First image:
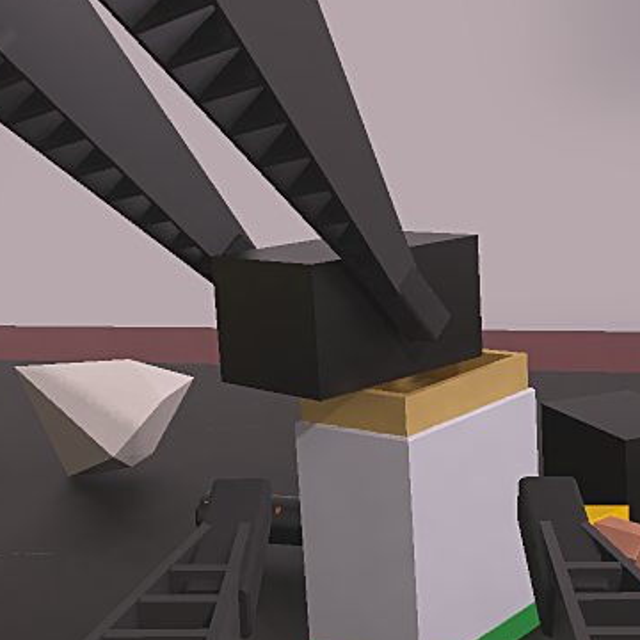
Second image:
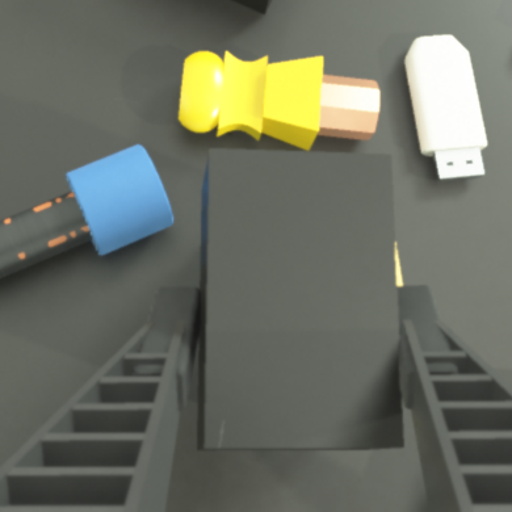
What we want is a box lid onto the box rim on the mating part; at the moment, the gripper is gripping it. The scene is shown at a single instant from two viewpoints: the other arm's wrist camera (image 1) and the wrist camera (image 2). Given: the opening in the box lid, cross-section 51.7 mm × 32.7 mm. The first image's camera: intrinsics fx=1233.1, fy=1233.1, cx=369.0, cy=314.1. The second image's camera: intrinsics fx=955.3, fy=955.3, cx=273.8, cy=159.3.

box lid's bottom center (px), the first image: (354, 369)
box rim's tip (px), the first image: (416, 368)
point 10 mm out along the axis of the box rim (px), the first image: (414, 327)
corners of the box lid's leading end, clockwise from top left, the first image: (221, 382), (382, 342), (483, 356), (320, 402)
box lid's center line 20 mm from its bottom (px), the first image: (349, 287)
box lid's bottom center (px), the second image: (282, 316)
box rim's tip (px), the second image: (329, 268)
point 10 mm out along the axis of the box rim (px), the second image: (337, 259)
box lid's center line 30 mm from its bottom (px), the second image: (303, 292)
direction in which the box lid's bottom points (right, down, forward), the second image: [-0.12, 0.30, 0.95]
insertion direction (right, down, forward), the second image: [-0.12, 0.30, 0.95]
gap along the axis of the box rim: 0.6 mm
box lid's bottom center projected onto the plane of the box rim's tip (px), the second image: (281, 317)
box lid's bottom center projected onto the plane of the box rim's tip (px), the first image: (355, 371)

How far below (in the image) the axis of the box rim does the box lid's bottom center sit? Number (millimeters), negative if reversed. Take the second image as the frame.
+10.7

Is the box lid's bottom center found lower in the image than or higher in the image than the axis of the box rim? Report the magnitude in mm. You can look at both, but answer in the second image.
lower, 10.7 mm

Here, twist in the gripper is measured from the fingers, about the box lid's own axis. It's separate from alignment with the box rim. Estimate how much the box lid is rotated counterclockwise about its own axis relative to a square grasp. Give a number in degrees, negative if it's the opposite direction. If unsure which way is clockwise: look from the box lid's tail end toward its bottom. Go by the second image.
0

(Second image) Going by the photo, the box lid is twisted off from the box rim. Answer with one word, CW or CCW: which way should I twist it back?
CCW

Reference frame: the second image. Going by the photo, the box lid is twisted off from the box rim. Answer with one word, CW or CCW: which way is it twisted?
CW
